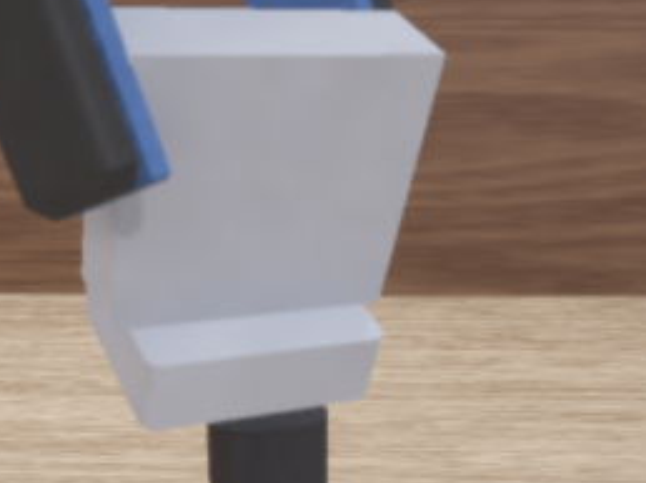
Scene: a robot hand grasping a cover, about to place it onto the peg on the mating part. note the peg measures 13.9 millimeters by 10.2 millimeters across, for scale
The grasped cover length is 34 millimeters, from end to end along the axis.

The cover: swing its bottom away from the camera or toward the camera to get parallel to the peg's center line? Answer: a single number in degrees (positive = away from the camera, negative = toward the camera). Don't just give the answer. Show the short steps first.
If it were straight, the cover would be seen about 73° from end-on
It's seen about 54° from end-on
Its upper end leans 73 - 54 = 19° toward the camera, so its bottom points away from the camera
Answer: -19

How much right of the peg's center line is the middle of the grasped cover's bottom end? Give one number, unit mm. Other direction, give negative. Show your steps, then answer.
Bottom at (223, 353), peg at (267, 413)
Gap along the axis ≈ 7.8 mm
Pushed straight on, it lands at (225, 421)
Its miss has a component of 41.5 px left
Scale that way ≈ 8.98 px/mm
Offset = 41.5 / 8.98 = 4.6 mm
Answer: -4.6

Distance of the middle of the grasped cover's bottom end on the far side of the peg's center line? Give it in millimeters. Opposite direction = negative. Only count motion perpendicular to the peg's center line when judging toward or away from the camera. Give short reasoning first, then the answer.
Bottom at (223, 353), peg at (267, 413)
Gap along the axis ≈ 7.8 mm
Pushed straight on, it lands at (225, 421)
Its miss has a component of 6.9 px toward the camera
Scale that way ≈ 3.09 px/mm
Offset = 6.9 / 3.09 = 2.2 mm
Answer: -2.2

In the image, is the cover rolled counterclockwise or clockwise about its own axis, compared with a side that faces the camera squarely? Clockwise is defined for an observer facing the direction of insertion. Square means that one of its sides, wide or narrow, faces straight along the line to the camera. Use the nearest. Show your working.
Across its bottom, its midline runs from (110, 367) to (327, 340)
Square to the camera, that would run from (106, 333) to (338, 372)
So it's rolled about 27° counterclockwise
Answer: Counterclockwise

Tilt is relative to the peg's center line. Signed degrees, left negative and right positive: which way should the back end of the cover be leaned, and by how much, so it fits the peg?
-9°

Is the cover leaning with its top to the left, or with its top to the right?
Top to the right

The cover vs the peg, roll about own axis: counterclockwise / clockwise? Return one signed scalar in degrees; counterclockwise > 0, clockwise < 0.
9

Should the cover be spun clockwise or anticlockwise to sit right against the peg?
clockwise

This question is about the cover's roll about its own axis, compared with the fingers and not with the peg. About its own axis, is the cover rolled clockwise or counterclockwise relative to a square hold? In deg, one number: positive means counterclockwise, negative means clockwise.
-24
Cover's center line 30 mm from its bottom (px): (266, 81)
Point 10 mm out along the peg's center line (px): (265, 327)
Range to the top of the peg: 11.8 cm
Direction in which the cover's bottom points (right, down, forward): [-0.16, 0.72, 0.67]
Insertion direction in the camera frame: [0.01, 0.92, 0.39]
